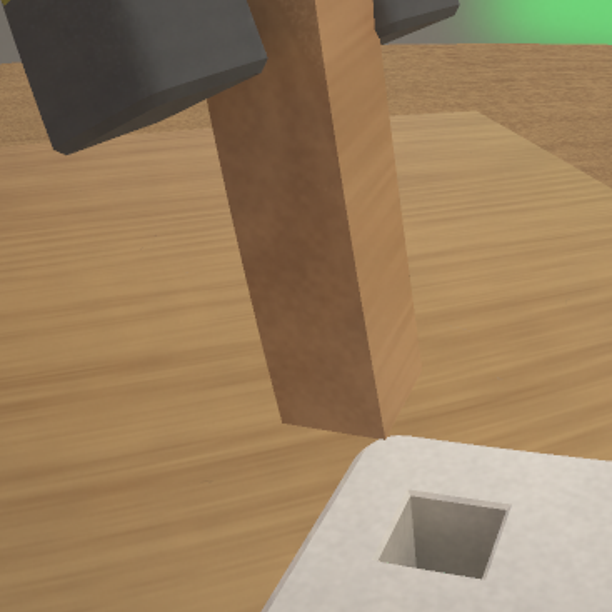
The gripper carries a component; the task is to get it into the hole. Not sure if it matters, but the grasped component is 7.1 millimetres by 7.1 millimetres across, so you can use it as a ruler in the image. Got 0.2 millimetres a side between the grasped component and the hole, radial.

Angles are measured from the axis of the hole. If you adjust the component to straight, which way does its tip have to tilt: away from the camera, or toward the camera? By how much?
Toward the camera, 6 degrees
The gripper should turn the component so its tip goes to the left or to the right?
So the tip goes to the left.
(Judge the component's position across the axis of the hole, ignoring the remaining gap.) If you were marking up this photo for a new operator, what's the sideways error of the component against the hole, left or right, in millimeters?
Left, 5 mm
